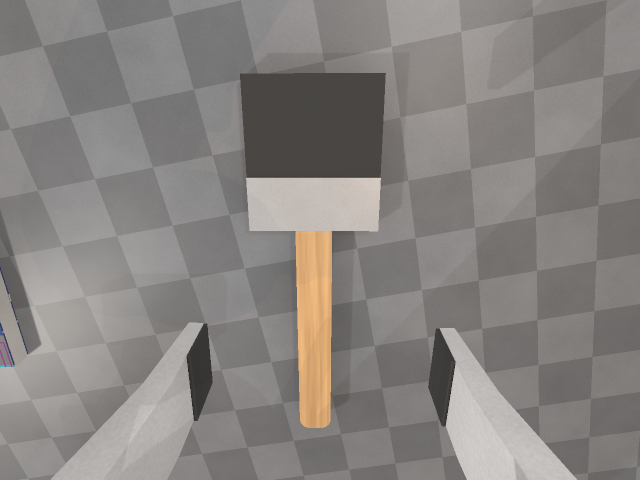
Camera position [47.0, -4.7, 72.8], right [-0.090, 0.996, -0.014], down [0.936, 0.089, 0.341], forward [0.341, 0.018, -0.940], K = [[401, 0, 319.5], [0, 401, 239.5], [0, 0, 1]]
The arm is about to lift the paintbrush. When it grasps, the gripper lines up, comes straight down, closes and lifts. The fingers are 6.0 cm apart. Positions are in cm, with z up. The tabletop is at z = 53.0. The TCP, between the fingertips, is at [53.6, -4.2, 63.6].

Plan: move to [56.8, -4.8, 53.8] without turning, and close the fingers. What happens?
It's held firmly, and lifts cleanly.

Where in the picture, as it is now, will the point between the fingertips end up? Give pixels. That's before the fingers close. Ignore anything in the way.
[306, 291]

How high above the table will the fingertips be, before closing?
0.8 cm
